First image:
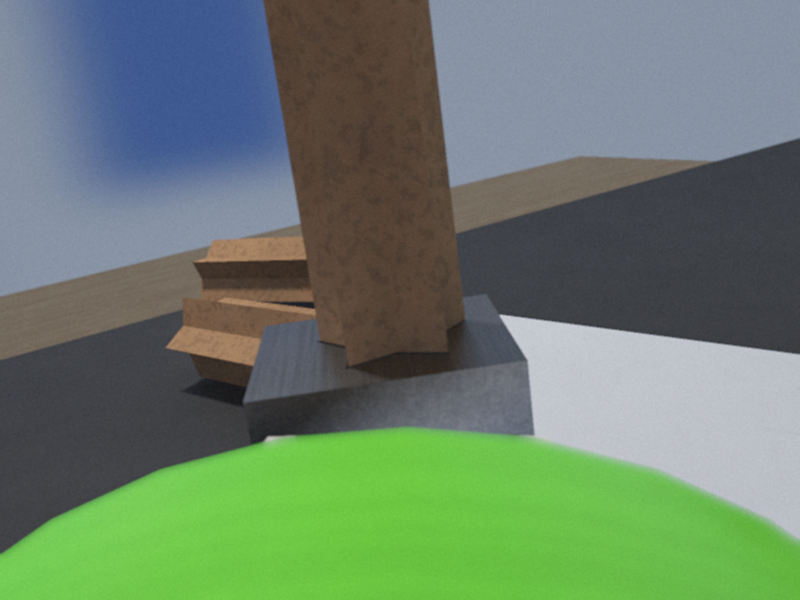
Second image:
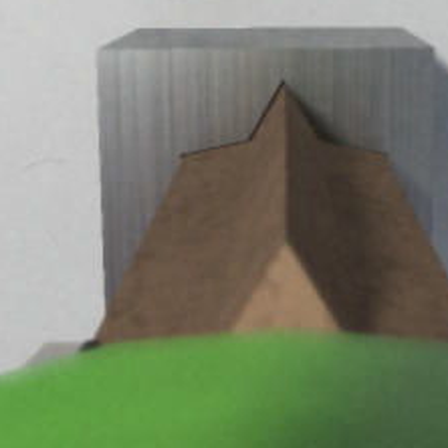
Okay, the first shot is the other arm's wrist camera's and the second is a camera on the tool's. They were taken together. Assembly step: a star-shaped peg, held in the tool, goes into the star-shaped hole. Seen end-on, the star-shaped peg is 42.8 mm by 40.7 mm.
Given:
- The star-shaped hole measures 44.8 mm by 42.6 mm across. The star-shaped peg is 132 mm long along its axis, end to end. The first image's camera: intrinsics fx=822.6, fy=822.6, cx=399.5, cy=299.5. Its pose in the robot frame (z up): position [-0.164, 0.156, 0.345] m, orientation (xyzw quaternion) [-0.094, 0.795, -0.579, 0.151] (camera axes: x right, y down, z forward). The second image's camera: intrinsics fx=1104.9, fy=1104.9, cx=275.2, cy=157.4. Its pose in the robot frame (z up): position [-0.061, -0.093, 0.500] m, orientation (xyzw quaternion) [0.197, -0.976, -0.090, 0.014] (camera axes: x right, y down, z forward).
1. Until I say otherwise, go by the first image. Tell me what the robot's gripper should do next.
It's lined up and straight, so slide it straight in.
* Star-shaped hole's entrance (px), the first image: (393, 338)
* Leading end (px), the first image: (394, 337)
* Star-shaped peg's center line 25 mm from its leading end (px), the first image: (382, 252)
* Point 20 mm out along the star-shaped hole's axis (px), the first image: (383, 270)
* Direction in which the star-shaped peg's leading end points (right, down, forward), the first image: [0.13, 0.95, 0.28]
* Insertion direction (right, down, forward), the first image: [0.13, 0.95, 0.28]
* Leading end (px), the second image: (285, 186)
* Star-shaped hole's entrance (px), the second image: (283, 188)
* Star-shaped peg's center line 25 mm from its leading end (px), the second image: (285, 213)
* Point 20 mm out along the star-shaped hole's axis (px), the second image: (283, 209)
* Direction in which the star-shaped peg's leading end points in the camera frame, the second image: [0.01, -0.18, 0.98]
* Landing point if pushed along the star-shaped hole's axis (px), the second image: (285, 186)
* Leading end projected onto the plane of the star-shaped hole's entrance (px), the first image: (394, 338)
